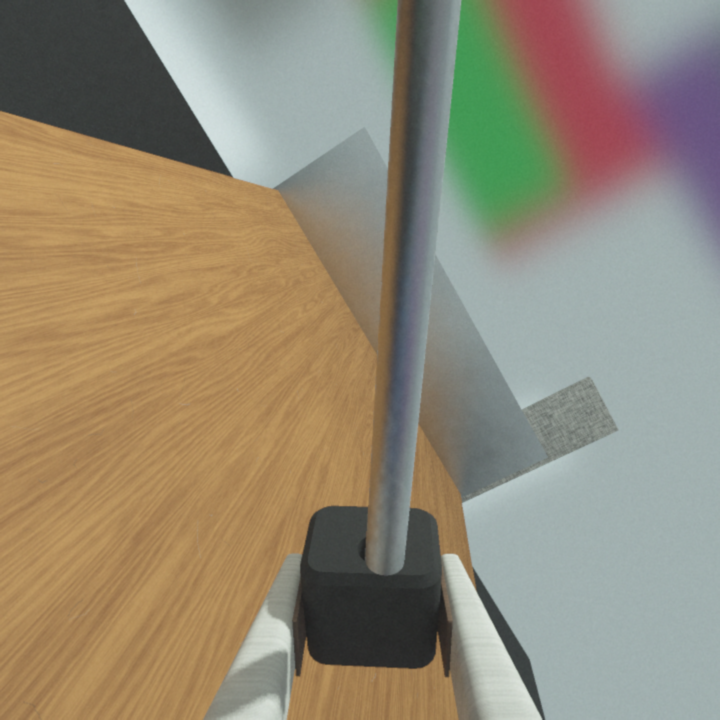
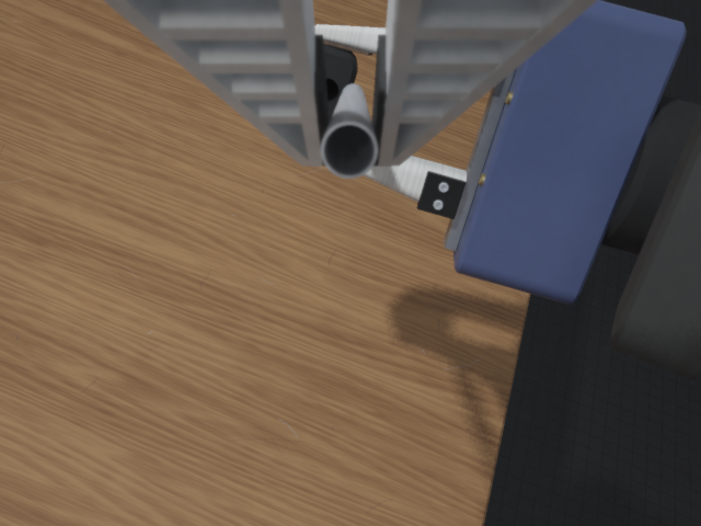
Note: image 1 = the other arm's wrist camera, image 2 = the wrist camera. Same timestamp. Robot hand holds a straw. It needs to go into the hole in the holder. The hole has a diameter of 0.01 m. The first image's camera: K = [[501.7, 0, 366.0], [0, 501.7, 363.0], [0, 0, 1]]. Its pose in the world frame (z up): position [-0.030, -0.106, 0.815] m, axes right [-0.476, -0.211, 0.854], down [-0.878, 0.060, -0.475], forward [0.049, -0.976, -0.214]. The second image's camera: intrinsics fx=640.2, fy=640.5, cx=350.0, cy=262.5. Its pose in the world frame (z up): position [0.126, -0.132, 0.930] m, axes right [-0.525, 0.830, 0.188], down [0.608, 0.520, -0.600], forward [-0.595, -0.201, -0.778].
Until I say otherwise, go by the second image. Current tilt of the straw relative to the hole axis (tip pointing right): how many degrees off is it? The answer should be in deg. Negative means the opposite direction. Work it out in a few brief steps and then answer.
Tip at (353, 95)
50 mm back along its center line: (352, 103)
If it were straight, that would be at (353, 113)
The difference has a component of 0.8 px left
At about 3.1 px/mm, that's 0.8 / 3.1 = 0.3 mm
Its rear end leans asin(0.3 / 50) = 0° that way
Answer: 0

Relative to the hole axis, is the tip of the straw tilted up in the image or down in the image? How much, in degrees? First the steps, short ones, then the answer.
Tip at (353, 95)
50 mm back along its center line: (352, 103)
If it were straight, that would be at (353, 113)
The difference has a component of 9.3 px up in the image
At about 3.16 px/mm, that's 9.3 / 3.16 = 2.9 mm
Its rear end leans asin(2.9 / 50) = 3° that way, so its tip points down in the image
Answer: Down, 3°

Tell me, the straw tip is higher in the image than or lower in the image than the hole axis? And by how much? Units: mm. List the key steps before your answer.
Tip at (353, 95), hole at (326, 90)
Gap along the axis ≈ 7.6 mm
Pushed straight in, it lands at (352, 93)
Its miss has a component of 2.5 px down in the image
Scale that way ≈ 2.53 px/mm
Offset = 2.5 / 2.53 = 1.0 mm
Answer: Lower, 1.0 mm
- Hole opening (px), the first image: (377, 548)
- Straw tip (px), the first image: (384, 559)
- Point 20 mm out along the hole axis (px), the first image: (376, 486)
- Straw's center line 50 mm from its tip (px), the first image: (400, 361)
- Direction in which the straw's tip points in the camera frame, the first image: [-0.04, 0.91, 0.42]
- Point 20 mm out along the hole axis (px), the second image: (324, 96)
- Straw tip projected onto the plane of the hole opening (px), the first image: (384, 583)

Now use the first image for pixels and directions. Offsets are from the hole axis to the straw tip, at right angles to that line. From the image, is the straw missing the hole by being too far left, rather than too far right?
No

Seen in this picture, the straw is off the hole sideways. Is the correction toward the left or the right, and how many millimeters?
Toward the left, 1.8 mm
